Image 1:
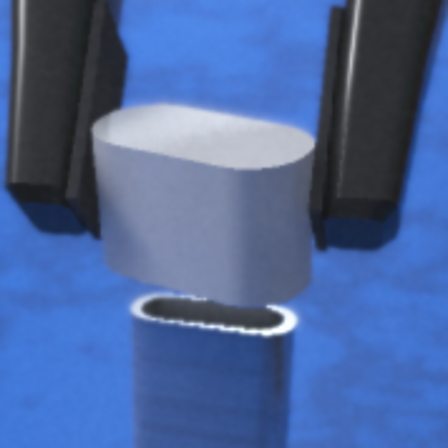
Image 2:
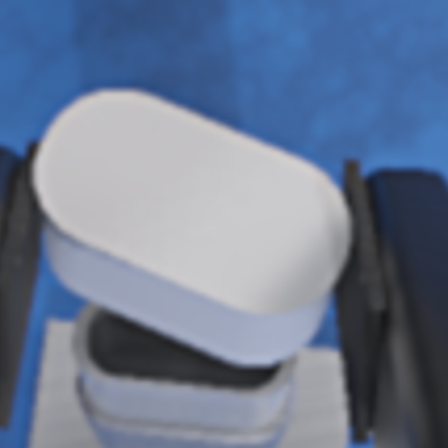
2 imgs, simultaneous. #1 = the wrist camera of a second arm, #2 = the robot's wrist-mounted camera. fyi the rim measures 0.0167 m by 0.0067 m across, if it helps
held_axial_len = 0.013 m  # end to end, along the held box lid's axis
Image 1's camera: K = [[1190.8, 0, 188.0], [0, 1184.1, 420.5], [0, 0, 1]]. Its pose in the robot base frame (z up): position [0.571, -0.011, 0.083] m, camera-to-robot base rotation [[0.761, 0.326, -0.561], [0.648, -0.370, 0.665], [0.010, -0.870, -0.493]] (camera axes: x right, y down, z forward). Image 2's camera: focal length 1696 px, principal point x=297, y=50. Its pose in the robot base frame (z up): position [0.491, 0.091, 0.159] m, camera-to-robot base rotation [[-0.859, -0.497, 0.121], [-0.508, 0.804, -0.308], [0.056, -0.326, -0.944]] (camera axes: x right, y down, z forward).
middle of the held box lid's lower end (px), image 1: x=205, y=269
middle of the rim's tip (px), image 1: x=212, y=313
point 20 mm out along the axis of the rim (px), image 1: x=217, y=114
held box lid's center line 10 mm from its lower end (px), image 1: x=202, y=169
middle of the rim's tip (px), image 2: x=184, y=345
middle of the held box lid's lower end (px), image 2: x=186, y=261
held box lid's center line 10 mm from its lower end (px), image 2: x=191, y=216
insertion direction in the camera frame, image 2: [-0.06, 0.33, 0.94]
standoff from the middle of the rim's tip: 7 mm
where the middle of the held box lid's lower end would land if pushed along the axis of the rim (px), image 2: x=187, y=280
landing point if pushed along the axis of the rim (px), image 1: x=204, y=333

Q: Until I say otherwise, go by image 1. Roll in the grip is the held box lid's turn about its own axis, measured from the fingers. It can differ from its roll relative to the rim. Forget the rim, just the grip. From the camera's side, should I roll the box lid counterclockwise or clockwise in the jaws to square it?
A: counterclockwise

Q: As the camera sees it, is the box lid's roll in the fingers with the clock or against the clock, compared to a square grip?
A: with the clock

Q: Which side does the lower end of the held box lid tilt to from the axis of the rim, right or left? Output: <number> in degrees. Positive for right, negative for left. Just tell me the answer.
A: 3

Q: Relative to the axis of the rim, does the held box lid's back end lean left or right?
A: left

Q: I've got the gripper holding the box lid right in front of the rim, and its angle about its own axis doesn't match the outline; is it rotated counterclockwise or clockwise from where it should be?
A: It's rotated 17° clockwise from where it should be.

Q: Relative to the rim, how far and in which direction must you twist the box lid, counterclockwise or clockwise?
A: Twist it 17° counterclockwise.

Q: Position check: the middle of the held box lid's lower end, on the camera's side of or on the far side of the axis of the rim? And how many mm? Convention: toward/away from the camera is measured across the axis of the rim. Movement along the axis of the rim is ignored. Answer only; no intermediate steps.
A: 5 mm to the camera's side

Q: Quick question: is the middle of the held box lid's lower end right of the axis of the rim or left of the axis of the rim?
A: left

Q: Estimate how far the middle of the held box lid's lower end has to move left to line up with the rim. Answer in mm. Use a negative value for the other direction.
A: -1

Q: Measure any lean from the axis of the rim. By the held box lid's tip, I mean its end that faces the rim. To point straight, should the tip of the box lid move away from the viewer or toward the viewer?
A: toward

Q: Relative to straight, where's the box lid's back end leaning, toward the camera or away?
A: It's leaning toward the camera.
